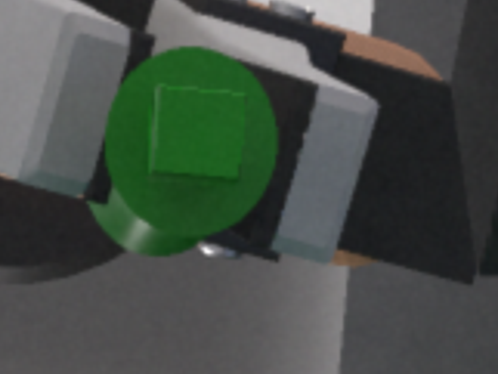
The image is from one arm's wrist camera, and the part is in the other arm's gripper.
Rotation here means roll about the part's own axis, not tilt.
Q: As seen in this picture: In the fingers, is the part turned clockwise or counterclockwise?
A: Counterclockwise
